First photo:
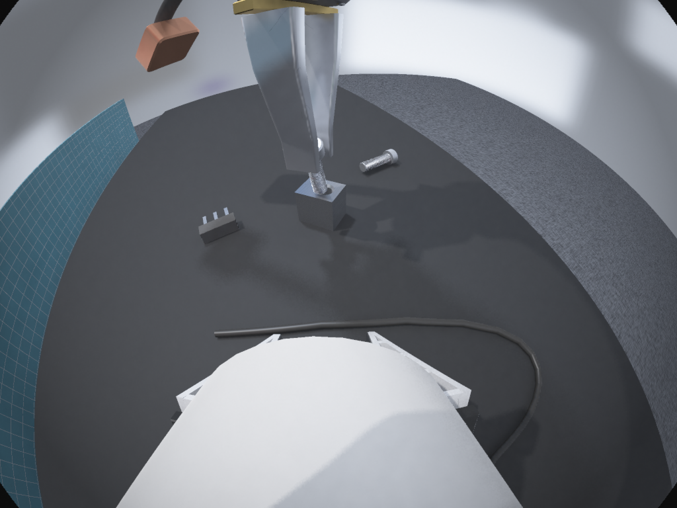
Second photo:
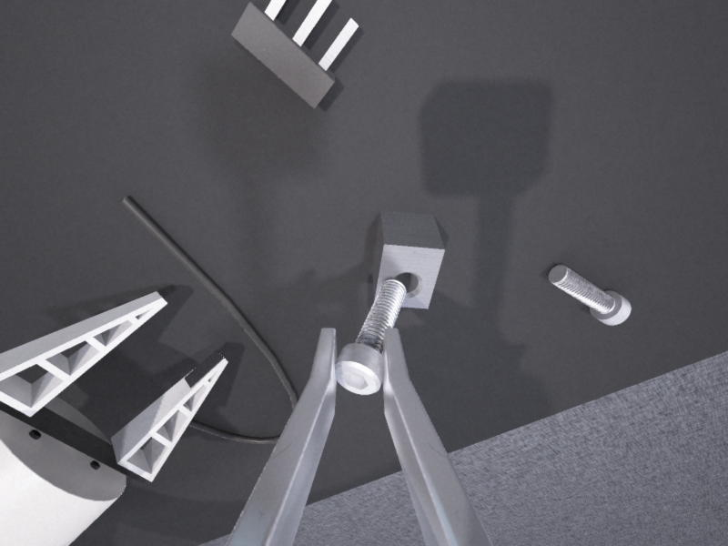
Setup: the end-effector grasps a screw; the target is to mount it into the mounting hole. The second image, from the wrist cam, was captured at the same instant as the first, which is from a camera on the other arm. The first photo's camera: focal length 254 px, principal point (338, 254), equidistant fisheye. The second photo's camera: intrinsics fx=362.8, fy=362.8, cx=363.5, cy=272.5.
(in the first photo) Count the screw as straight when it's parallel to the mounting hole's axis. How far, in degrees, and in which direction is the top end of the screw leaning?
6° to the left
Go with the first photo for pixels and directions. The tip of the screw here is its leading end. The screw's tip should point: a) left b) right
a
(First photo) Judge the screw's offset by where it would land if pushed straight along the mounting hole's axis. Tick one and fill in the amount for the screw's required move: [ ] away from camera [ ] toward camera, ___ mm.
Away from camera, 5 mm
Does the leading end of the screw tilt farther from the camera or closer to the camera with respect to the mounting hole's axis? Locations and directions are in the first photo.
farther
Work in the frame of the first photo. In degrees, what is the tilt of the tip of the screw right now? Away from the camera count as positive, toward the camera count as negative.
+19°
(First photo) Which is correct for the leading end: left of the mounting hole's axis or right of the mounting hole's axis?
left
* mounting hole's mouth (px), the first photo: (324, 189)
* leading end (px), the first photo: (320, 189)
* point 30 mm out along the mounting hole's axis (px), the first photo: (322, 158)
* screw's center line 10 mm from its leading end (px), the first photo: (318, 181)
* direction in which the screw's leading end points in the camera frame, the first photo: [0.09, 0.36, 0.93]
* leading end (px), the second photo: (394, 288)
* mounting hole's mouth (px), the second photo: (405, 285)
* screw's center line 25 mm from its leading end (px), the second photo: (378, 326)
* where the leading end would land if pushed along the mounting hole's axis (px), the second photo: (393, 283)
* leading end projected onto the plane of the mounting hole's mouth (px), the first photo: (320, 192)
